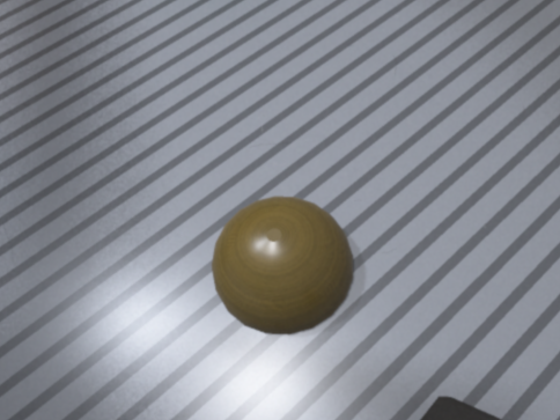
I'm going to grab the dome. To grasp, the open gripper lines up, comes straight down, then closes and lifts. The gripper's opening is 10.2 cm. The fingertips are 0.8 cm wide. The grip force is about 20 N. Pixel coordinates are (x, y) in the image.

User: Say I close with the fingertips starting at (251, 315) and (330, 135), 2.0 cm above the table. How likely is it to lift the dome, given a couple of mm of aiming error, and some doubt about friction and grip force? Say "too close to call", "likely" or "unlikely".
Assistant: too close to call
